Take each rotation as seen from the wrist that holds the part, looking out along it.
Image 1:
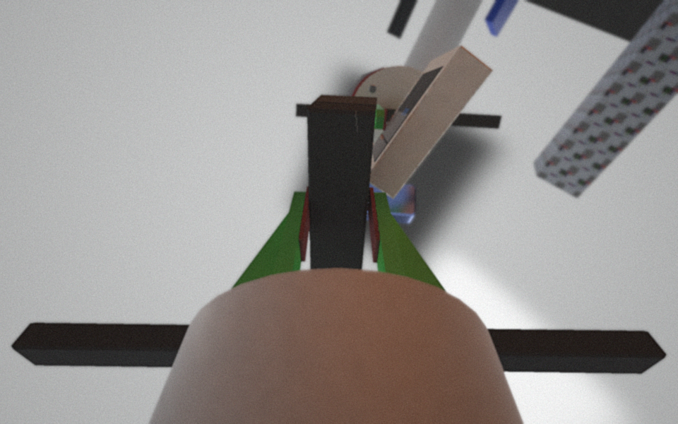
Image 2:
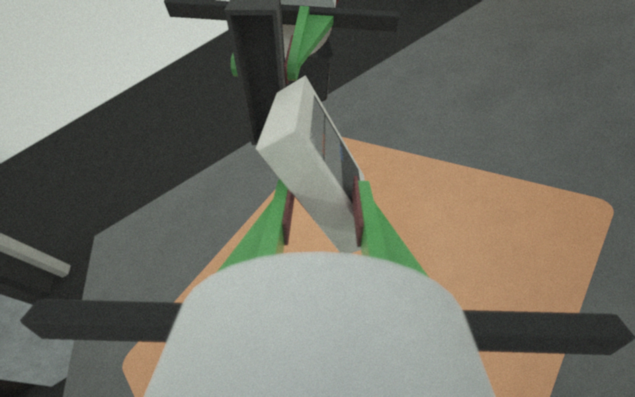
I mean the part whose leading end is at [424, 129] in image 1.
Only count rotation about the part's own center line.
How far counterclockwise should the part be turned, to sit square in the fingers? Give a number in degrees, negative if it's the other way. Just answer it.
-30
